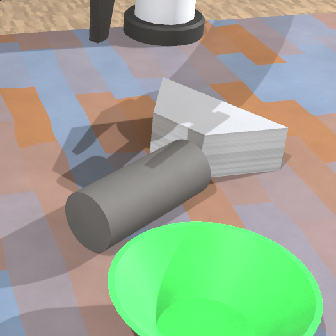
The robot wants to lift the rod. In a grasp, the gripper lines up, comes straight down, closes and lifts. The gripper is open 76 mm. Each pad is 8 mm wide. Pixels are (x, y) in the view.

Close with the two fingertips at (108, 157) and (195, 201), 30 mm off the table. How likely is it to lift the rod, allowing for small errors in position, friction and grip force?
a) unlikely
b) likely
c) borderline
c
